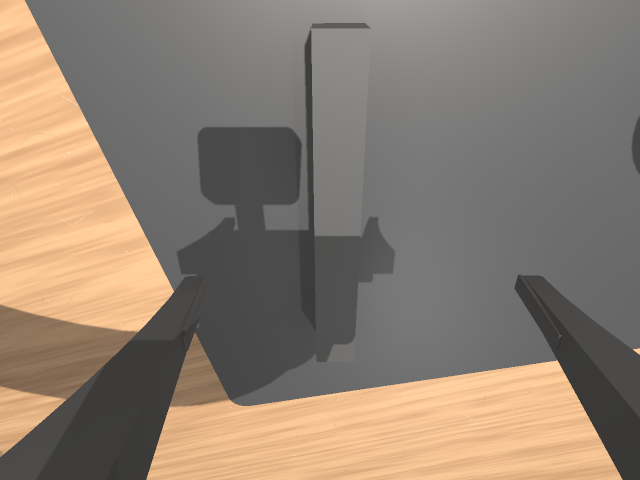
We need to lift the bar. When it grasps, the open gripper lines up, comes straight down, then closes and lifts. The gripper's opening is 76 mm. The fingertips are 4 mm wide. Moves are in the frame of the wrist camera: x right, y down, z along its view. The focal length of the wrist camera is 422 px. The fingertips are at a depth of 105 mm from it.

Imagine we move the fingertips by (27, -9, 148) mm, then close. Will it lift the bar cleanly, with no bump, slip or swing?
No

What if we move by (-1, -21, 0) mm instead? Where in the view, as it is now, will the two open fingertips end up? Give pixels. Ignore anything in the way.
(206, 196) and (512, 195)

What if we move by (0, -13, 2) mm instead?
(212, 230) and (511, 229)
